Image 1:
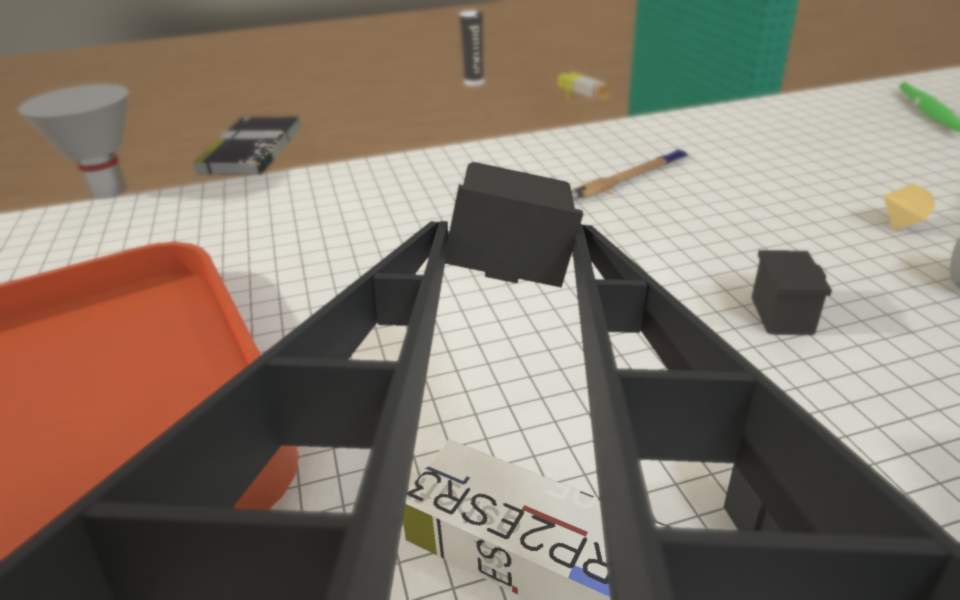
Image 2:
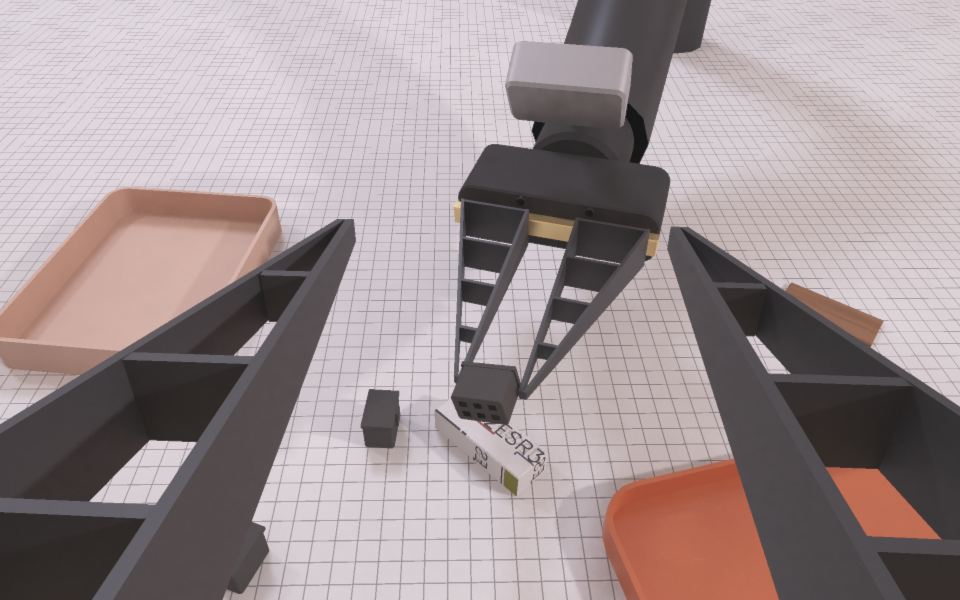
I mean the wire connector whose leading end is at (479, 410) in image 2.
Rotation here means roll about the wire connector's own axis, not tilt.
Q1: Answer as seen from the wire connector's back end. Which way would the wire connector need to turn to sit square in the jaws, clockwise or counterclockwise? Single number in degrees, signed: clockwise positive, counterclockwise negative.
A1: -11.3

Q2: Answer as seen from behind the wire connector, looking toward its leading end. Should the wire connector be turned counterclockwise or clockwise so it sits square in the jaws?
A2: counterclockwise
